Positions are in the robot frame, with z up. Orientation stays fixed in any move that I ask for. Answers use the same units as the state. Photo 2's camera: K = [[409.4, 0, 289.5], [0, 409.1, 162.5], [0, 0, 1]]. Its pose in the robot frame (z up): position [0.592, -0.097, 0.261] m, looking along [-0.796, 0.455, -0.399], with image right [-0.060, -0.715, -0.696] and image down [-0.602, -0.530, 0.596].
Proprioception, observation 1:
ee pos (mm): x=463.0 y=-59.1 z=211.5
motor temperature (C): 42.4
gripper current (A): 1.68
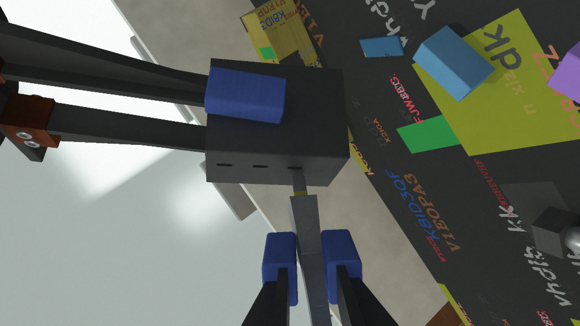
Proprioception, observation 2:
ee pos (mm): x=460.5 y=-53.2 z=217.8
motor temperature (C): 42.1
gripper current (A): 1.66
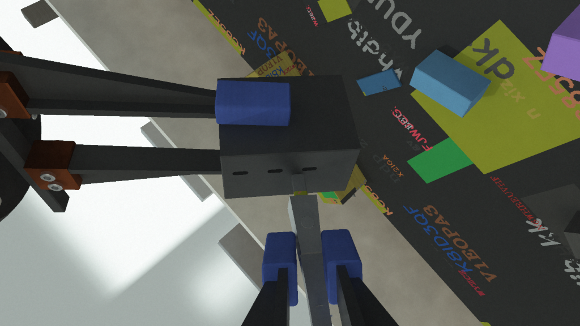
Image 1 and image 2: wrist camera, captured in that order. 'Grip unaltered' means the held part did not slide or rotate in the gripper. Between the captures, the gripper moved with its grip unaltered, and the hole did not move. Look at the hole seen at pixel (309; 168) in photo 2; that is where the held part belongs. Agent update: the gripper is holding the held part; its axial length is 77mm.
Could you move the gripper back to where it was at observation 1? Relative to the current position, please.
x=2.5 y=-5.9 z=-6.3
